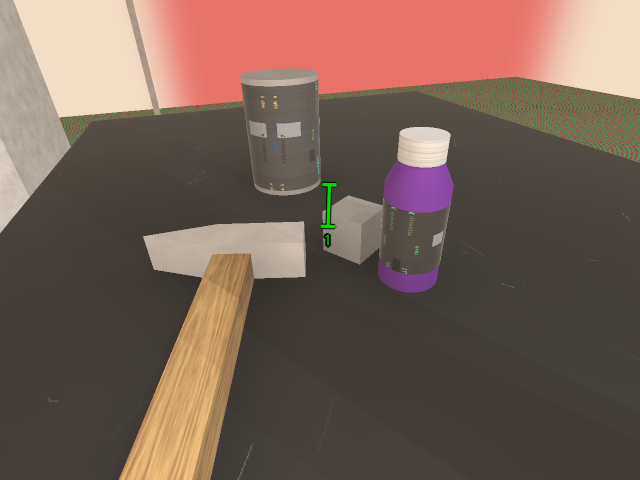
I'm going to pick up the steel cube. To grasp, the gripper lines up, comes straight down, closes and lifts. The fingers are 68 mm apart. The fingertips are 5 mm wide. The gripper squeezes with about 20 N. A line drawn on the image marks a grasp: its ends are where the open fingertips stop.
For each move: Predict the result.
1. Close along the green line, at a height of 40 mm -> The fingers miss it, and close on air.
